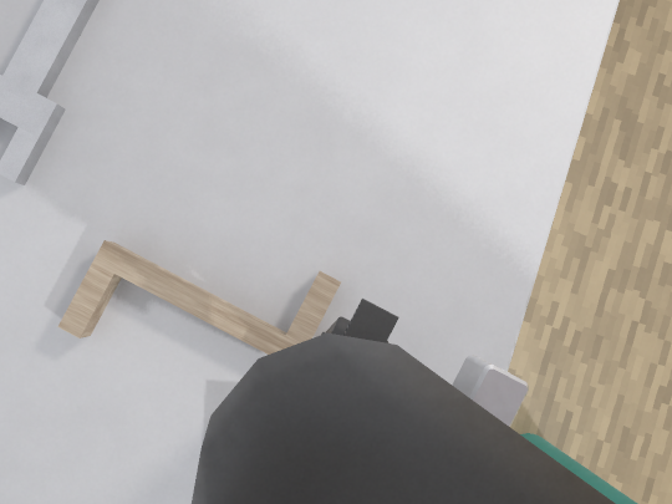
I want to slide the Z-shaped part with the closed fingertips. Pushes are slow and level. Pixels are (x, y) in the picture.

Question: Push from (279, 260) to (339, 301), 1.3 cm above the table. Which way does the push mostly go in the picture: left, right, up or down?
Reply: right

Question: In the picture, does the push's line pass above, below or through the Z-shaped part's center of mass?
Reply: Above it

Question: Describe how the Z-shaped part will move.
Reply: It slides, and turns clockwise by about 10° (seen from above).
